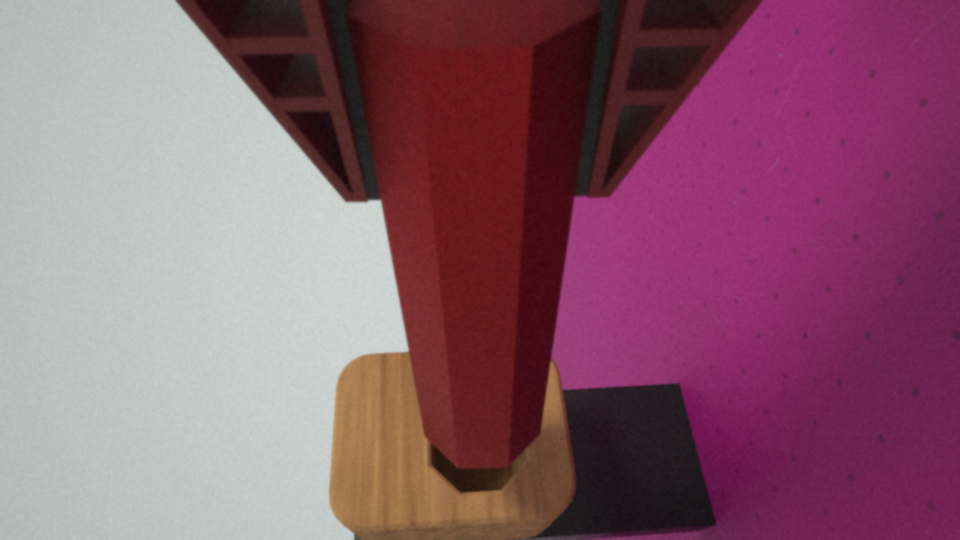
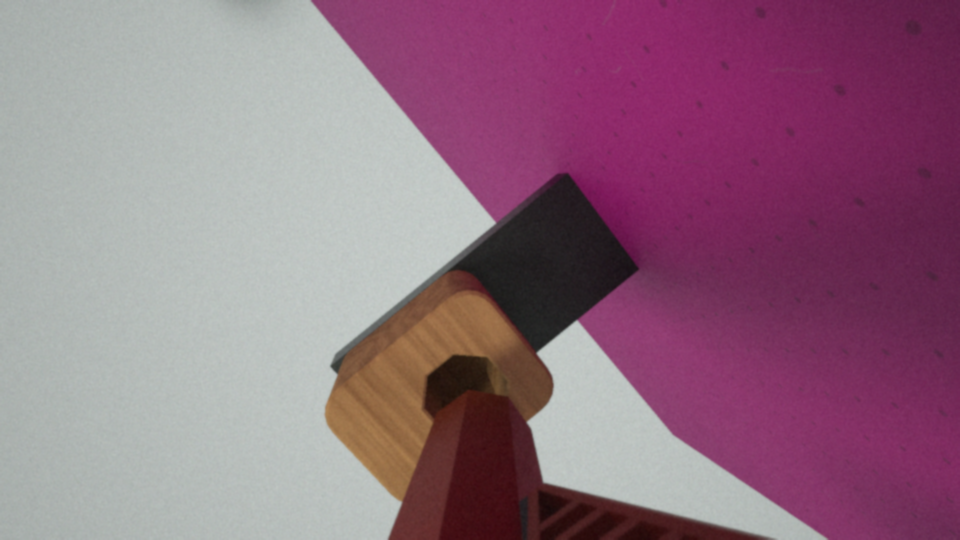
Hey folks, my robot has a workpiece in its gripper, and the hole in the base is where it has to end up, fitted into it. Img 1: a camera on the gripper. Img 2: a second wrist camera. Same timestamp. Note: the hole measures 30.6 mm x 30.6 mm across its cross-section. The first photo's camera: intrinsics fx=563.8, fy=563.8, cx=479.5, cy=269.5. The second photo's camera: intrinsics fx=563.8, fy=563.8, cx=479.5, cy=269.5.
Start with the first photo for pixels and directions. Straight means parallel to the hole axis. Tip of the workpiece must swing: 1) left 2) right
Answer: 1
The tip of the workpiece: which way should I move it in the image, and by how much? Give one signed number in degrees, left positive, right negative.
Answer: 2°
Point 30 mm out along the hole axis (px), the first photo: (480, 413)
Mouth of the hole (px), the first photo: (477, 441)
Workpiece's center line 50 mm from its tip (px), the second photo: (475, 508)
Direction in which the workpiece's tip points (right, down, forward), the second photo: [0.03, -0.01, 1.00]
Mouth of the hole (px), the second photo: (466, 395)
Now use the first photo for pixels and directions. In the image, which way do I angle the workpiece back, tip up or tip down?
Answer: Tip up
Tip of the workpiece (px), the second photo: (480, 440)
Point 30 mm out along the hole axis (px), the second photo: (475, 429)
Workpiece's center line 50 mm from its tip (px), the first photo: (479, 292)
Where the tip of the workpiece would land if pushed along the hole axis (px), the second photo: (469, 398)
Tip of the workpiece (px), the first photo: (481, 413)
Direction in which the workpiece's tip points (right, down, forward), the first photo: [0.01, 0.68, 0.74]
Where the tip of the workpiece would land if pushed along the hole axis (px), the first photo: (478, 446)
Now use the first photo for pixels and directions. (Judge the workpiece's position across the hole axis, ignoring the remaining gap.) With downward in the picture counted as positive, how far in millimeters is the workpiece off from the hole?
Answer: +2 mm
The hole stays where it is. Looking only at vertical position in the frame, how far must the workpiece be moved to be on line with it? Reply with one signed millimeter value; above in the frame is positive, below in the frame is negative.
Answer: +2 mm
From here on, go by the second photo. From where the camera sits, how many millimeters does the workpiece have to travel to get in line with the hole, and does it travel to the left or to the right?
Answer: 1 mm, to the left
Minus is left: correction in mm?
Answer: -1 mm
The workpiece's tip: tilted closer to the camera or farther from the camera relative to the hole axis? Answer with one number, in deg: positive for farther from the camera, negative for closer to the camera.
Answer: 10
